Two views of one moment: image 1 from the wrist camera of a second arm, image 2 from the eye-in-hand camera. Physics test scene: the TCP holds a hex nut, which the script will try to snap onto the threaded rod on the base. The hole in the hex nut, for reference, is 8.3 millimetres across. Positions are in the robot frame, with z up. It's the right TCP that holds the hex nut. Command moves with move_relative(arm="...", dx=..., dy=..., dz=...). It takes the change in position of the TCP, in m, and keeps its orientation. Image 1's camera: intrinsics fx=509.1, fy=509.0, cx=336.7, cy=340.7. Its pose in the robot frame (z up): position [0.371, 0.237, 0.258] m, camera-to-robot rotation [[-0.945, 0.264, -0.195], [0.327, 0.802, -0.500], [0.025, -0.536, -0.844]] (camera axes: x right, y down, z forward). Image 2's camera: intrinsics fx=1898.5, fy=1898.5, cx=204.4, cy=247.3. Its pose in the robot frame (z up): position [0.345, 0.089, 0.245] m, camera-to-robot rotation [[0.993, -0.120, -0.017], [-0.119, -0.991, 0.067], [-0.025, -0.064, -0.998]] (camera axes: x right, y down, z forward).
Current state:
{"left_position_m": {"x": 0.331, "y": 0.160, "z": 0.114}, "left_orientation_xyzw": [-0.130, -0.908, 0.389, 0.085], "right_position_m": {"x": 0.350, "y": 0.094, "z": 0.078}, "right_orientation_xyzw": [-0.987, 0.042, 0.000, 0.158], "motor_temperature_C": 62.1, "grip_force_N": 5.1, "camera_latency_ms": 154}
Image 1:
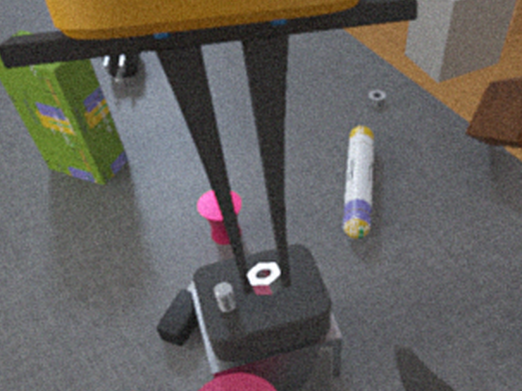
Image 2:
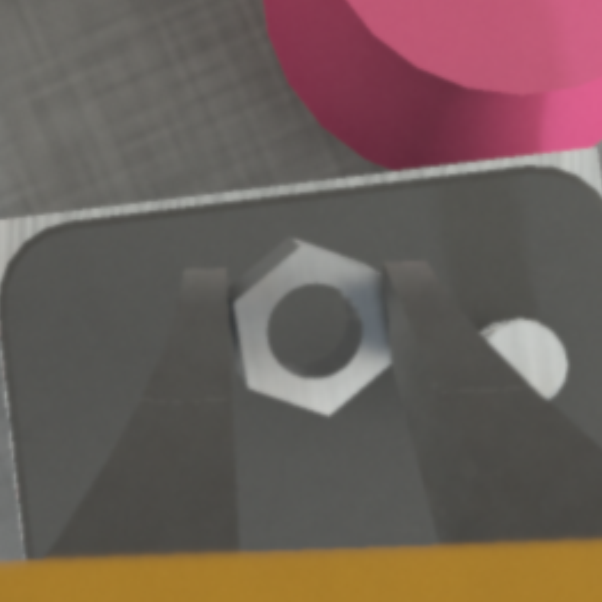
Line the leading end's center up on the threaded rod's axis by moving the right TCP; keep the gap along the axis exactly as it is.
move_relative(arm="right", dx=0.019, dy=-0.006, dz=0.000)
